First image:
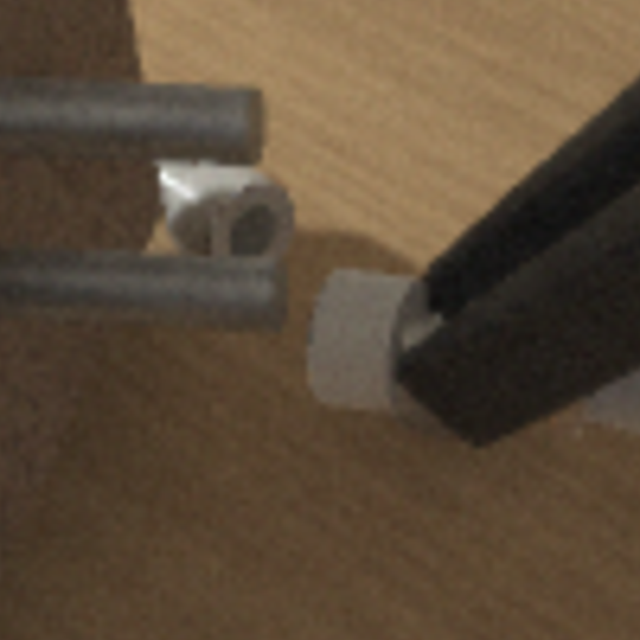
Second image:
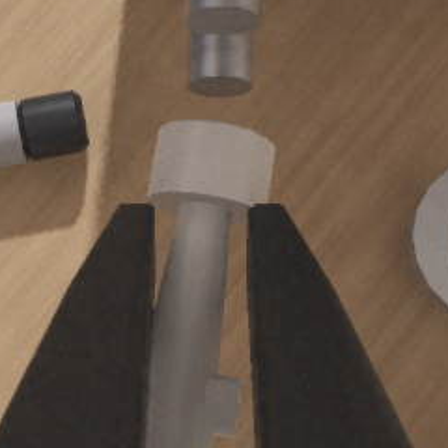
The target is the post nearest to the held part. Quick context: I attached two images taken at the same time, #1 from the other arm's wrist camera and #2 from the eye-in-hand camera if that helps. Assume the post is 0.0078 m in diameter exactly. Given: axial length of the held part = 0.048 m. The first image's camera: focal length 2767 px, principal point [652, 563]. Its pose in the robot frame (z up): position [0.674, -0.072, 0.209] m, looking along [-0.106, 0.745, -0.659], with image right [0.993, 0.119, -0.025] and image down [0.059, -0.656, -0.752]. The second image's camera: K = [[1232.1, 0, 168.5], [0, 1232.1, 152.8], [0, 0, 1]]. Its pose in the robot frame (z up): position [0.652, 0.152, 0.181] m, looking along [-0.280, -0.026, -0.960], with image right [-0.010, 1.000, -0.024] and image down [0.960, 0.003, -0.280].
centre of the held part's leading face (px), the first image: [330, 335]
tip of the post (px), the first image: [279, 296]
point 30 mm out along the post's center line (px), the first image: [566, 310]
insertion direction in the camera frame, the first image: [-0.99, -0.06, 0.11]
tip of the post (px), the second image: [220, 87]
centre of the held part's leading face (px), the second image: [217, 138]
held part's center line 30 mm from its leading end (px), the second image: [176, 386]
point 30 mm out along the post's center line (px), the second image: [220, 340]
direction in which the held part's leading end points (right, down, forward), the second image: [0.16, -0.95, 0.27]
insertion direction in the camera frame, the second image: [0.01, -0.96, 0.28]
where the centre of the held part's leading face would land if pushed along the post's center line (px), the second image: [217, 99]
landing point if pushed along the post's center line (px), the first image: [283, 333]
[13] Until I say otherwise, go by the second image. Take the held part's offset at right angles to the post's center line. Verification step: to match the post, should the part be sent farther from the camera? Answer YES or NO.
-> NO
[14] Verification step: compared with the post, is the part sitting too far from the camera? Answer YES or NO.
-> YES
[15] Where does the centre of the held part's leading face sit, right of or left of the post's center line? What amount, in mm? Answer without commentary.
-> left, 0.4 mm
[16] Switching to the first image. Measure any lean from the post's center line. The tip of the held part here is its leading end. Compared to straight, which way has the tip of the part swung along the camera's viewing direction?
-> Away from the camera
